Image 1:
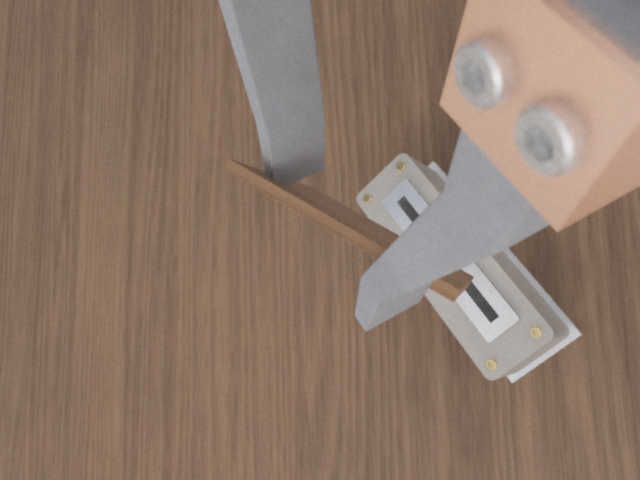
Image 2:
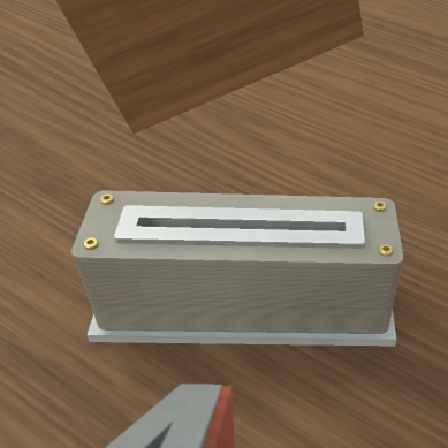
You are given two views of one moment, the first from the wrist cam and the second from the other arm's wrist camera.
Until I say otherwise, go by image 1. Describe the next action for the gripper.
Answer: Tilt the grasped slat's tail end 16.0° further from the camera, pivoting on its leading end. Turn it 21.2° clockwise, as seen from its tail end. Move the grasped slat 2.3 mm toward the bottom of the picture and 3.3 mm nearer to the camera. Then push it straight in.
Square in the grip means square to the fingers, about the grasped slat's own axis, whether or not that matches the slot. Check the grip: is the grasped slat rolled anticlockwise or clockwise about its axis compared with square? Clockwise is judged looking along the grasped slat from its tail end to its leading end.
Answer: anticlockwise
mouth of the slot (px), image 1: (444, 255)
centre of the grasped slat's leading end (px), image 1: (387, 233)
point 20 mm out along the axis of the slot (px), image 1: (426, 250)
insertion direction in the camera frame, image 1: [0.55, 0.12, 0.83]
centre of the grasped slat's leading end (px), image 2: (248, 81)
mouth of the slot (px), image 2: (242, 224)
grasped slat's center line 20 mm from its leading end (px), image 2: (224, 11)
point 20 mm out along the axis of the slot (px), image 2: (239, 174)
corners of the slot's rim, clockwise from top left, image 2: (138, 217), (345, 222), (346, 231), (135, 226)
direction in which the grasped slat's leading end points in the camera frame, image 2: [0.18, 0.57, 0.80]
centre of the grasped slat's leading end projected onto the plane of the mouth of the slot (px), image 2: (255, 224)
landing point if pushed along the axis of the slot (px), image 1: (439, 248)
